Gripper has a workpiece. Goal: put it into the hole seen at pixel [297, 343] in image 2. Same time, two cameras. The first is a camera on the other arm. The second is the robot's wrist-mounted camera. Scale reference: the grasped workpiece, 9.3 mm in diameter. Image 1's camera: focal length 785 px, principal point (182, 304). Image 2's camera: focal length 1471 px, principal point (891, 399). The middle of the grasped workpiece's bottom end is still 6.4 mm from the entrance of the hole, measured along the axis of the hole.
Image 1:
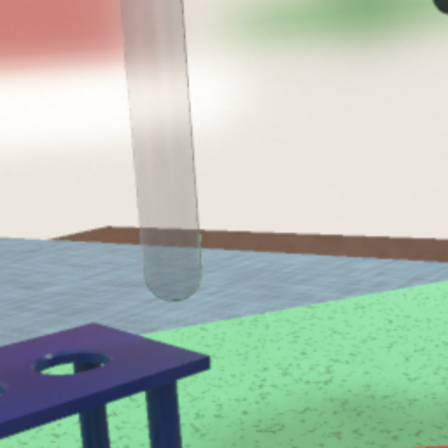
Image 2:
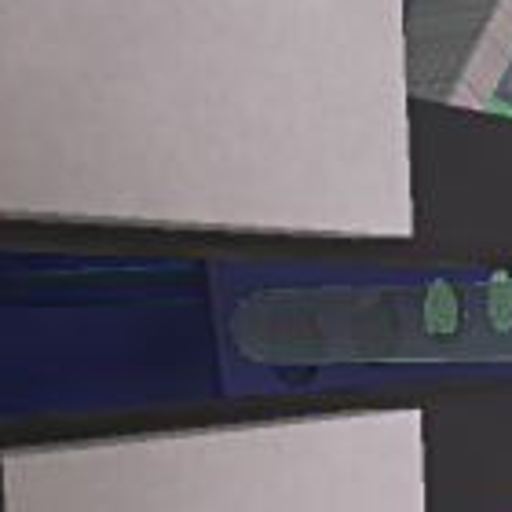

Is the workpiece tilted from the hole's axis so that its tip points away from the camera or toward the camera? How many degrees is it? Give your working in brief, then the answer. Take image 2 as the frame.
If it were straight, the workpiece would be seen about 48° from end-on
It's seen about 48° from end-on
Its rear end leans 48 - 48 = 0°
Answer: 0 degrees
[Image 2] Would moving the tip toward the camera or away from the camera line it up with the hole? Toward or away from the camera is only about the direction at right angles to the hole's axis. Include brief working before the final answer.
Image 2: tip at (241, 327), hole at (297, 343)
Image 1: tip at (175, 300), hole at (71, 360)
Let g be the gap along the axis, d the offset away from image 2's camera, and s the offset downward in image 2
s ≈ -2.3 mm
In image 2 it looks -6.5 mm out along the axis: 0.76 g + 0.65 d = -6.5
In image 1 it looks 17.2 mm across the axis (right is positive): -0.93 d - 0.38 s = 17.2
Solving: g = 6.5 mm, d = -17.6 mm
Answer: Away
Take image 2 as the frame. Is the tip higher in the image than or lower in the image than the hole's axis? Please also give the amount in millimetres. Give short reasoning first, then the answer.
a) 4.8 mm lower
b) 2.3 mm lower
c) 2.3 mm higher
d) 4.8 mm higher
Tip at (241, 327), hole at (297, 343)
Gap along the axis ≈ 6.4 mm
Pushed straight in, it lands at (200, 328)
Its miss has a component of 17.4 px up in the image
Scale that way ≈ 7.53 px/mm
Offset = 17.4 / 7.53 = 2.3 mm
Answer: c
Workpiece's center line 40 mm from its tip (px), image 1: (154, 36)
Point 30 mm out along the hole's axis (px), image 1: (49, 160)
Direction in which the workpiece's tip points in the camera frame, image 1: [0.08, 0.97, 0.23]
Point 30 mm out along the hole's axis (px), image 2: (484, 339)
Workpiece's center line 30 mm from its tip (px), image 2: (445, 322)
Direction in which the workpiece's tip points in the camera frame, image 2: [-0.95, 0.01, 0.31]
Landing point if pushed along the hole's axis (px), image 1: (178, 339)
